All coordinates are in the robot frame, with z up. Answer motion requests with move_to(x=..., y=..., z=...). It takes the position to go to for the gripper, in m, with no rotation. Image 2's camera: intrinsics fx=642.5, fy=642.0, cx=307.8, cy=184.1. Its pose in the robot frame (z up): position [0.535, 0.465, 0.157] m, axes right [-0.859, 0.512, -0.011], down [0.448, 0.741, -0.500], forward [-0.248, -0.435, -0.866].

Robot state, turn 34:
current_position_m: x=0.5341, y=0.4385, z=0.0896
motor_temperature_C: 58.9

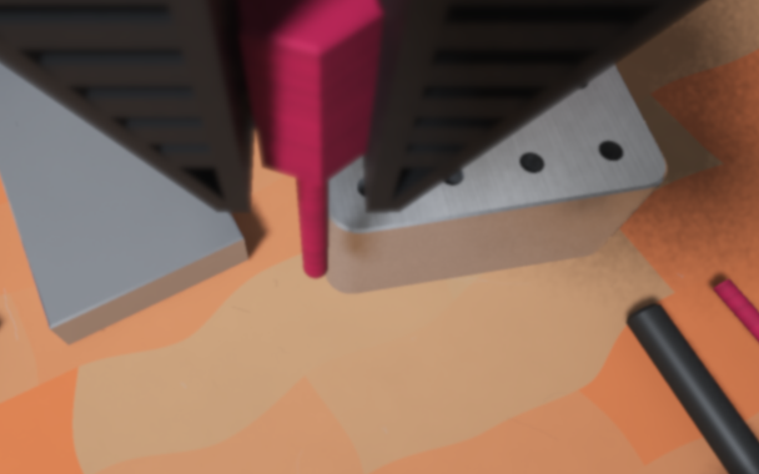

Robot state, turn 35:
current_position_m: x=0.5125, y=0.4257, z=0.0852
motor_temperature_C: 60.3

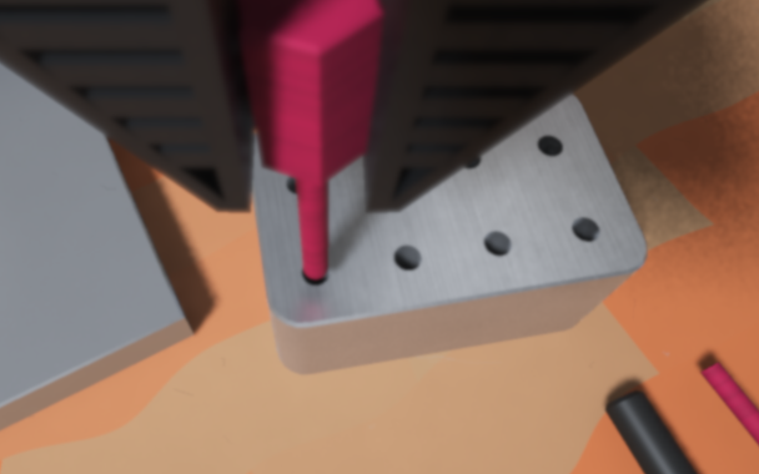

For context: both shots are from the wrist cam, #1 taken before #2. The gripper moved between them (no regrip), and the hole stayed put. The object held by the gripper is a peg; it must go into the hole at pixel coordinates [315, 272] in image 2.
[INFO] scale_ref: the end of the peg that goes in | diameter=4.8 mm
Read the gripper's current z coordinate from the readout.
0.0852 m

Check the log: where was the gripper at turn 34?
x=0.5341, y=0.4385, z=0.0896

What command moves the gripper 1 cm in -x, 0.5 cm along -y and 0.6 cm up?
move_to(x=0.5025, y=0.4207, z=0.0912)
